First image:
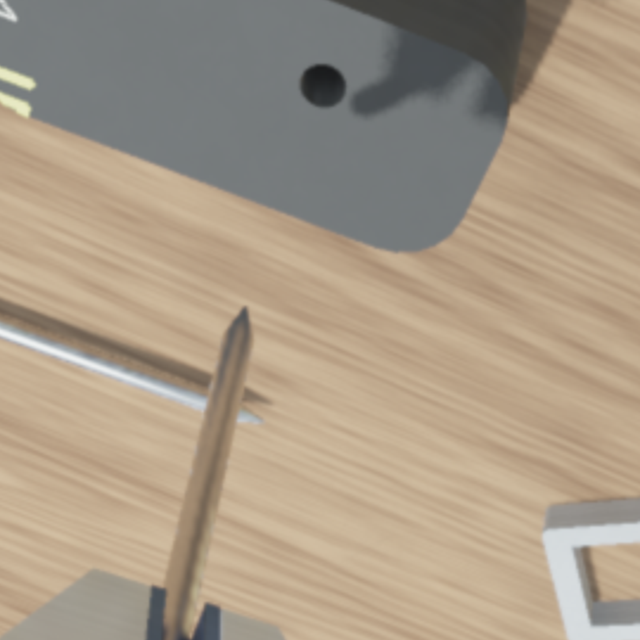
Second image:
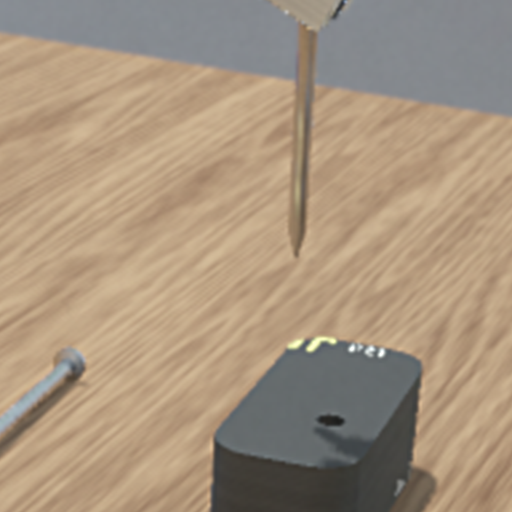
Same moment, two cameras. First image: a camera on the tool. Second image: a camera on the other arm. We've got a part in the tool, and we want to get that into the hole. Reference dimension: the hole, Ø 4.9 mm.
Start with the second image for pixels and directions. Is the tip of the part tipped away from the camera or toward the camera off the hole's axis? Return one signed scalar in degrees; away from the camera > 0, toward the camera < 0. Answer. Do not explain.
4
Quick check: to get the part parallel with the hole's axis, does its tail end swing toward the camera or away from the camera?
Away
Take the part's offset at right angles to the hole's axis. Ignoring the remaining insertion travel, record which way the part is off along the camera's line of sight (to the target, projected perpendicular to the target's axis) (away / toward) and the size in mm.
Away, 2 mm
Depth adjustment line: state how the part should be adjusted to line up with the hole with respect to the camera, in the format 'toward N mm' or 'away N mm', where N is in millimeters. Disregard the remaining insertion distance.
toward 2 mm
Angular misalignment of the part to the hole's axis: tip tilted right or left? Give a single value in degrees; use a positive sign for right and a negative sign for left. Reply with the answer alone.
1
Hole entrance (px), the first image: (323, 86)
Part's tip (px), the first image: (245, 307)
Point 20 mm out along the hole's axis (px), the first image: (285, 199)
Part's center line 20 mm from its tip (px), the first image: (211, 456)
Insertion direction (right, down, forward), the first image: [0.22, -0.76, 0.61]
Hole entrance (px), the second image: (330, 420)
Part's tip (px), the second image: (295, 258)
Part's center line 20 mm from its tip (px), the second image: (302, 137)
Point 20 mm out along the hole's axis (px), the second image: (340, 306)
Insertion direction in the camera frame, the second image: [-0.07, 0.87, 0.49]
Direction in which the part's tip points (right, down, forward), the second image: [-0.05, 0.84, 0.54]
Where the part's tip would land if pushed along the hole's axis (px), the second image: (284, 411)
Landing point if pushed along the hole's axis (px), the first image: (297, 151)
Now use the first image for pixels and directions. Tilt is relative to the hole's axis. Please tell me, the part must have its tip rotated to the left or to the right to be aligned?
To the right.
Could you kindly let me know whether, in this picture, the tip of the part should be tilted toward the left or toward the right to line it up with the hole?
The tip should be tilted toward the right.
